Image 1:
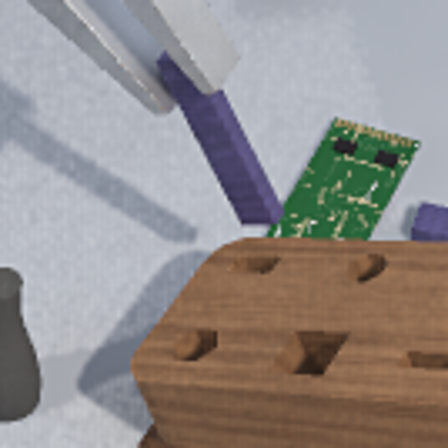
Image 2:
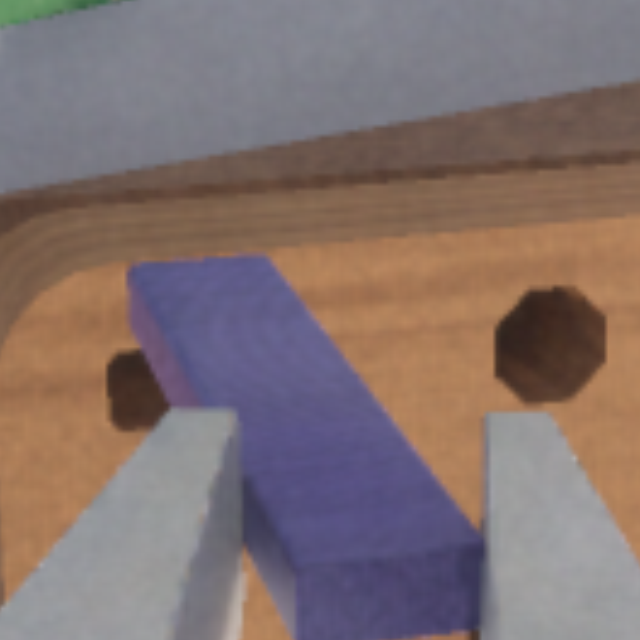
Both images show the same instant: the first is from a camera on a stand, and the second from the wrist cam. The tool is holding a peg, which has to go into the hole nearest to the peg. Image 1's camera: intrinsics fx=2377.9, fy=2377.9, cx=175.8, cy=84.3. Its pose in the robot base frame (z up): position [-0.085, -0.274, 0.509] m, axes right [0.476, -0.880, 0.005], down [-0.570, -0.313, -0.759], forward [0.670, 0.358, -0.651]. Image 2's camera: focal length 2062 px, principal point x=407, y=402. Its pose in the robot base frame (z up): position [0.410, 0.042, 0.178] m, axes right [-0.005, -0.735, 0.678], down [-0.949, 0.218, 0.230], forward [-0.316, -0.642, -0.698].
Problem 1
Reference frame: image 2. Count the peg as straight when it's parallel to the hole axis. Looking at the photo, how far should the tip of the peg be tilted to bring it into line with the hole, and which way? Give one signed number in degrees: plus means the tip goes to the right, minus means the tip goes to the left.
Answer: -2°

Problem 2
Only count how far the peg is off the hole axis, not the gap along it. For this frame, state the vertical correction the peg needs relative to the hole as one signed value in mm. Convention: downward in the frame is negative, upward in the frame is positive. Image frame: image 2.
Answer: -11 mm

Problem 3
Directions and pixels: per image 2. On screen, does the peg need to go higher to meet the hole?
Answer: No

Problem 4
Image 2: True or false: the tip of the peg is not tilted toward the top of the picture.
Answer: False

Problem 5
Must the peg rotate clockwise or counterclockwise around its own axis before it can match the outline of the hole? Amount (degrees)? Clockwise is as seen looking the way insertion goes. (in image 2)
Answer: 0°
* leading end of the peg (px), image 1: x=263, y=218
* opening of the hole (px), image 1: x=254, y=263
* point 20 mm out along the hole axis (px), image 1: x=231, y=207
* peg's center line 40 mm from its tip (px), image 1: x=207, y=110
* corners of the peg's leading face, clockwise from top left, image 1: x=249, y=211, x=286, y=210, x=276, y=225, x=240, y=225
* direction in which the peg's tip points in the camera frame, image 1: [0.41, 0.78, 0.48]
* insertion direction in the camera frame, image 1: [0.34, 0.82, 0.46]
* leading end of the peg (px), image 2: x=199, y=291
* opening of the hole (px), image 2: x=184, y=386
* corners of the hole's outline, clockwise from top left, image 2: x=106, y=353, x=257, y=338, x=259, y=417, x=110, y=434
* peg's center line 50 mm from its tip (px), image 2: x=352, y=532
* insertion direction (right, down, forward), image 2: [-0.33, -0.30, 0.89]
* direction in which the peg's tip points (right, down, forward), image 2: [-0.29, -0.37, 0.88]
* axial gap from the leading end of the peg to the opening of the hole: 8 mm
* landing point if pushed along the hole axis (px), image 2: x=178, y=270
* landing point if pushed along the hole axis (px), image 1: x=271, y=239
